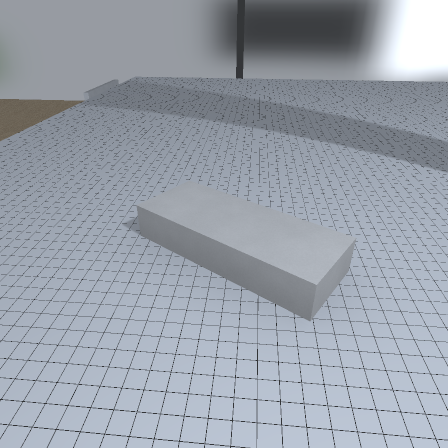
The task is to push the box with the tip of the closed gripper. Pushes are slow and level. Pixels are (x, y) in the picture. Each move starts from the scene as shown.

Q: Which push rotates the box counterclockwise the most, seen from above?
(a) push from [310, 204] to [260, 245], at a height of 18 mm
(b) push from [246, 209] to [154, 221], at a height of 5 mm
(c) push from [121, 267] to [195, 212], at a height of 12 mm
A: (b)

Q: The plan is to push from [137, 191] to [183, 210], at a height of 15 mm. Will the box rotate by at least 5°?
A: No.

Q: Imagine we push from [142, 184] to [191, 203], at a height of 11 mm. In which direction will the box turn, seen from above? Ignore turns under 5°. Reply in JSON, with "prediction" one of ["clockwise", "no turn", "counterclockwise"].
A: {"prediction": "no turn"}

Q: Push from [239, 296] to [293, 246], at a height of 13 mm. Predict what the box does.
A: It slides, and turns counterclockwise by about 30° (seen from above).

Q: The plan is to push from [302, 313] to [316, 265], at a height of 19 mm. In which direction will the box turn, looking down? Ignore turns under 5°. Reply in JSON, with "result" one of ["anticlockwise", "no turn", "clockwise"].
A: {"result": "anticlockwise"}

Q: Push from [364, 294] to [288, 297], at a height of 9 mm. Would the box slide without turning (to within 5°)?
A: No.

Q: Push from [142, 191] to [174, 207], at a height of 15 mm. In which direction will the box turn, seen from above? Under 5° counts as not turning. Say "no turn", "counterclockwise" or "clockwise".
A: no turn

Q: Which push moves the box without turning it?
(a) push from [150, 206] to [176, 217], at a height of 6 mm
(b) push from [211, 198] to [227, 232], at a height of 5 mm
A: (a)
